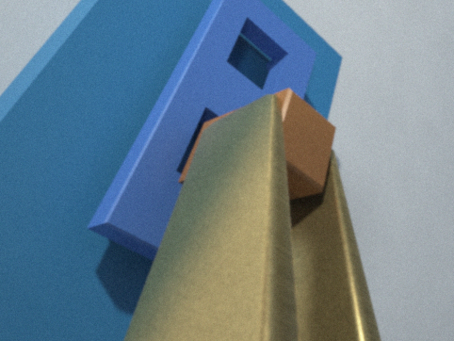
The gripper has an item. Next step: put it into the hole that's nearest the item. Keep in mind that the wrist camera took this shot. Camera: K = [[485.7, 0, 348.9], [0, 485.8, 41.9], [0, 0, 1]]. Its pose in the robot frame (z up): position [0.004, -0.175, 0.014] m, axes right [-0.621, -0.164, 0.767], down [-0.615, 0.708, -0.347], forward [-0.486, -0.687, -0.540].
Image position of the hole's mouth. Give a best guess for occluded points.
[220, 156]
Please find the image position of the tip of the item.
[215, 168]
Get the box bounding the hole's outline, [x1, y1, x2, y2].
[176, 106, 257, 207]
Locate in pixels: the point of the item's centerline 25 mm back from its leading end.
[299, 141]
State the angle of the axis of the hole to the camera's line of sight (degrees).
39°
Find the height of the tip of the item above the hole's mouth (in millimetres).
2.5 mm
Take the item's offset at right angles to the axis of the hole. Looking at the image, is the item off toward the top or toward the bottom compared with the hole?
It's off toward the bottom of the image.
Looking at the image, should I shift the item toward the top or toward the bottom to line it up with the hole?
Shift it toward the top of the image.
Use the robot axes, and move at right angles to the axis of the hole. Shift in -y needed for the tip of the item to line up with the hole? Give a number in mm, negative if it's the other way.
4.4
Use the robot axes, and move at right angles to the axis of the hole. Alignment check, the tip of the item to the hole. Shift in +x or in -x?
-x
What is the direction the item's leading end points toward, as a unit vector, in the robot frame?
[0.01, 0.00, -1.00]
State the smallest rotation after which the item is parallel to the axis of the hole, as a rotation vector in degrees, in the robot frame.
[0, 1, 0]
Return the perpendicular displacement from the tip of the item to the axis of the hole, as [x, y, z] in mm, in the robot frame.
[-1.3, -4.4, 0.0]
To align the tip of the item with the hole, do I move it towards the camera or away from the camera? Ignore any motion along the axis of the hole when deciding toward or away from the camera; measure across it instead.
away
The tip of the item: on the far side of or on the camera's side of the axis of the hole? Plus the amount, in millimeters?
camera's side, 4.0 mm
